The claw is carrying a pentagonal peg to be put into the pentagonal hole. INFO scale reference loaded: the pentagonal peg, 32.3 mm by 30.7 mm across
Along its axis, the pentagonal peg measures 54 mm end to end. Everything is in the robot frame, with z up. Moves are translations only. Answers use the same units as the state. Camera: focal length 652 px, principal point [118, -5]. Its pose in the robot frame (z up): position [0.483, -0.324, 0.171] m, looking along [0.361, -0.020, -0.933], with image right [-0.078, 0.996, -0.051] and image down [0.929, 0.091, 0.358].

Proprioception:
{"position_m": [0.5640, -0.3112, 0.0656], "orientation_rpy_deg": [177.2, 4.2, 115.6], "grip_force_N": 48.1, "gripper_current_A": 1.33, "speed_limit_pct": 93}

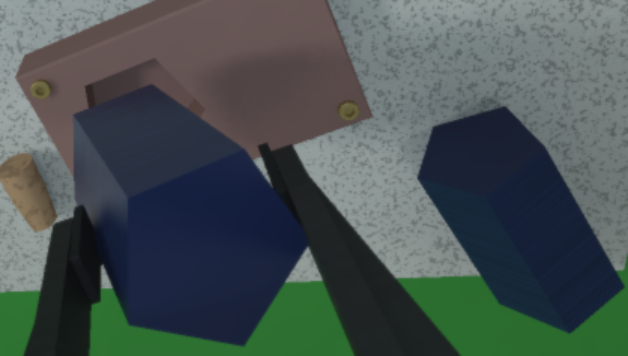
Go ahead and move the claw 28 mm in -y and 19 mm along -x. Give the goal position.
[0.5450, -0.3392, 0.0656]
